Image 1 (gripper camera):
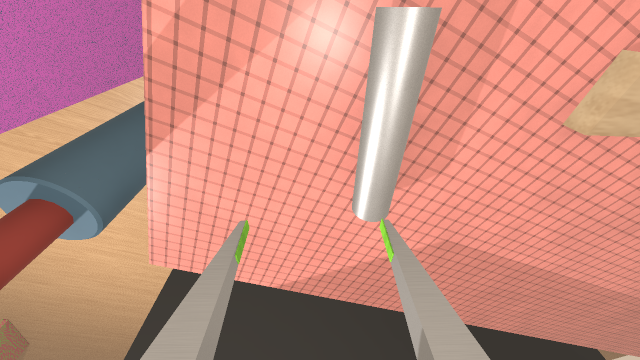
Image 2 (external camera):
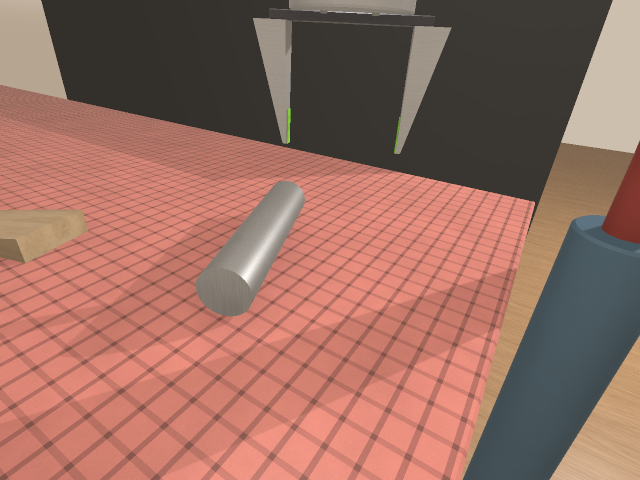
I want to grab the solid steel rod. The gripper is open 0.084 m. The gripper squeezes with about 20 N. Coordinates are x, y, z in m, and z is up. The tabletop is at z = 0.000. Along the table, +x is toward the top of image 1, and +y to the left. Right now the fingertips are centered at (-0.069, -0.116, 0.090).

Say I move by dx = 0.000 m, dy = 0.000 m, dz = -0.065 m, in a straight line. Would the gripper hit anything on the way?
Yes.

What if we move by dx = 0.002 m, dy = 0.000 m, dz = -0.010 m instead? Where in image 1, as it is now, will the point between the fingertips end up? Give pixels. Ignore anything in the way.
(314, 209)

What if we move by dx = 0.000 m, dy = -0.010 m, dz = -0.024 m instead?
(329, 197)

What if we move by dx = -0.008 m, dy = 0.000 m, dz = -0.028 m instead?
(315, 202)

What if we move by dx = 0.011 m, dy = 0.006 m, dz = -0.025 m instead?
(305, 184)

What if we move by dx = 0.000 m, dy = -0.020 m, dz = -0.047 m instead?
(339, 179)

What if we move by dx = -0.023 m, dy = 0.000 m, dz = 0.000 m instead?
(315, 245)

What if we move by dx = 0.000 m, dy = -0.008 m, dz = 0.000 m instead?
(327, 223)
